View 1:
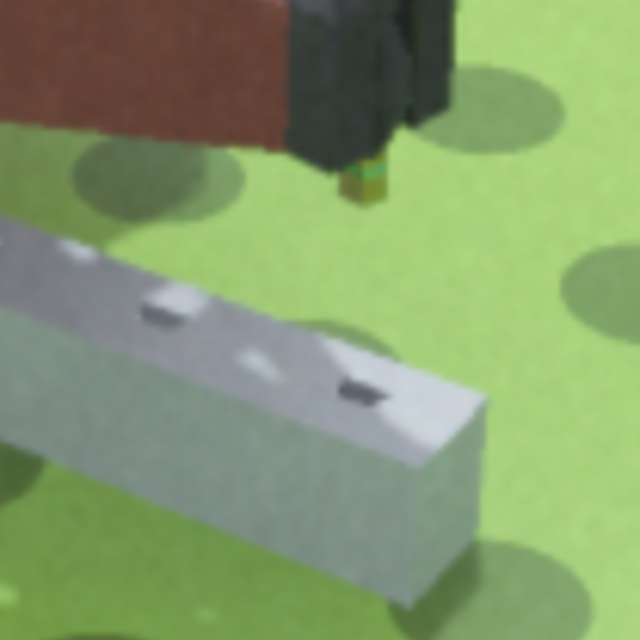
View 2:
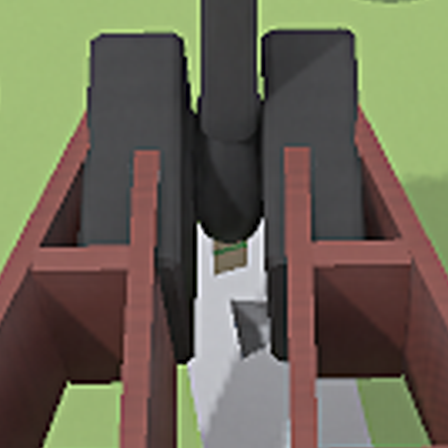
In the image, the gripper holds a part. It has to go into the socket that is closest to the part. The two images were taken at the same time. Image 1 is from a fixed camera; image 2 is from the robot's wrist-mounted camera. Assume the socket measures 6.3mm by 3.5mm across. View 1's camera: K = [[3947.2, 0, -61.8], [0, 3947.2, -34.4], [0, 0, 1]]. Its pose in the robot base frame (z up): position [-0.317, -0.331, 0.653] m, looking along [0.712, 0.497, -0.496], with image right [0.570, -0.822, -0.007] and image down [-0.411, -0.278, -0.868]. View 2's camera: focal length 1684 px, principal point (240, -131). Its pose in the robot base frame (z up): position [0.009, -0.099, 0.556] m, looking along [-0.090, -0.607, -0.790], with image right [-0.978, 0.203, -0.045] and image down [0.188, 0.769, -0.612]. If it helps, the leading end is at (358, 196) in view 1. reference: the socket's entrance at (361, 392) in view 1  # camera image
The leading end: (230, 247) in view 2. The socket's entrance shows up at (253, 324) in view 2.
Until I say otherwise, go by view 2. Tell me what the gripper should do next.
Tilt the part's upper end 3 deg left, pivoting on its leading end. Turn it 12 deg counterclockwise, as seen from its upper end. Shift the part 1.4 mm right and 2.8 mm to the far side. Then slide it straight in.
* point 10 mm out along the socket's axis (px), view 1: (365, 318)
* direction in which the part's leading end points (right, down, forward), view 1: [0.03, 0.85, 0.53]
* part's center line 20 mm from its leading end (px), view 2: (229, 133)
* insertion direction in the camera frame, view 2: [0.04, 0.61, 0.79]
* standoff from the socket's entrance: 24.0 mm
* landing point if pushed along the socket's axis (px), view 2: (242, 353)
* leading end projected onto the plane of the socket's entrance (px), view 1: (348, 377)
